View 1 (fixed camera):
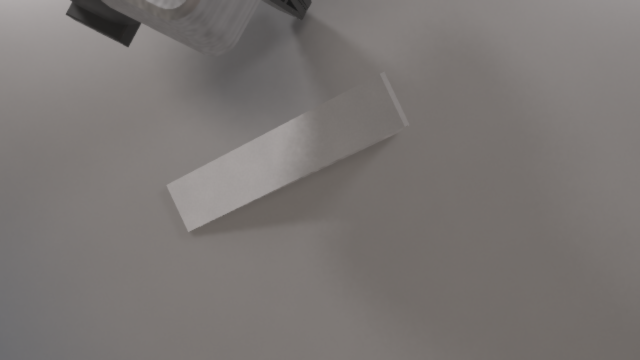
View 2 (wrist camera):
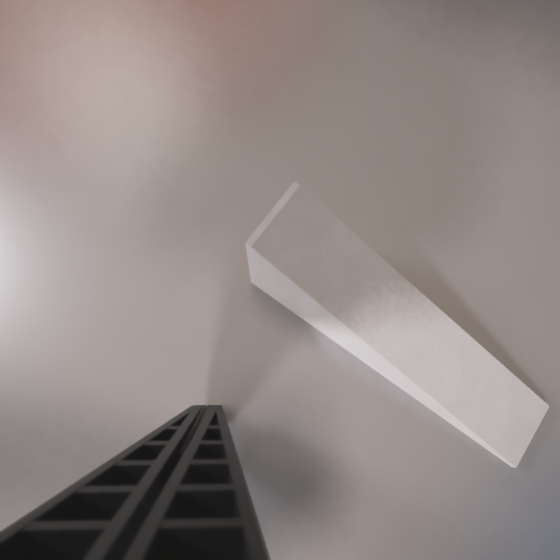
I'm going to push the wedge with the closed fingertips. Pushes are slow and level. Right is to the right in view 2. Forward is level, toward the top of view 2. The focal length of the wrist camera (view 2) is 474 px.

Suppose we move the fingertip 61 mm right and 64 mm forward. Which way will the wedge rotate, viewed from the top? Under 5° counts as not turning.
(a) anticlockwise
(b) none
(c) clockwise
c

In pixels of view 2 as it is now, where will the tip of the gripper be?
(391, 230)

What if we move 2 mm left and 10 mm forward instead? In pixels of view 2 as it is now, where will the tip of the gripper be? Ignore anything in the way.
(202, 391)
